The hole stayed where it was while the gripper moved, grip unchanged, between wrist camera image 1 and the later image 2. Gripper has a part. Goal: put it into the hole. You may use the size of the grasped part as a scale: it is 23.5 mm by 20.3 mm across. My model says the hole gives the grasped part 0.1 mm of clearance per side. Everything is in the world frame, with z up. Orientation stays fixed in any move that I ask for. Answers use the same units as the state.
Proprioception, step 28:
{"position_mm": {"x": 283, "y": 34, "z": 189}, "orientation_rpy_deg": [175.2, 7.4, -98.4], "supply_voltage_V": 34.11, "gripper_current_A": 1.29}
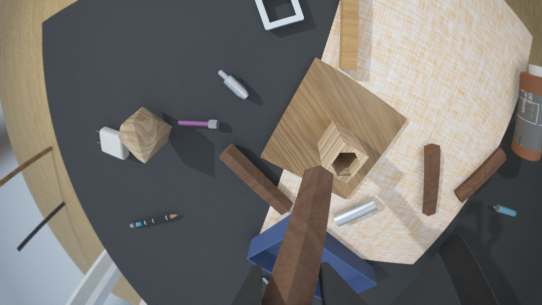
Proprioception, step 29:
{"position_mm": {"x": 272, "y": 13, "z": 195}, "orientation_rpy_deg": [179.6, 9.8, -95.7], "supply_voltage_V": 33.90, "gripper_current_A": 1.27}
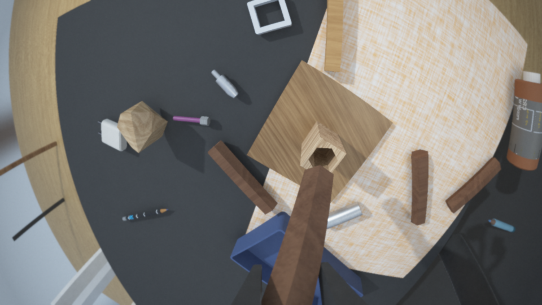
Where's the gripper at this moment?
{"x": 272, "y": 13, "z": 195}
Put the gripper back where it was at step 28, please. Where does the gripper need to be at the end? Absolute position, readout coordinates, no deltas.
{"x": 283, "y": 34, "z": 189}
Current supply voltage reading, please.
33.90 V
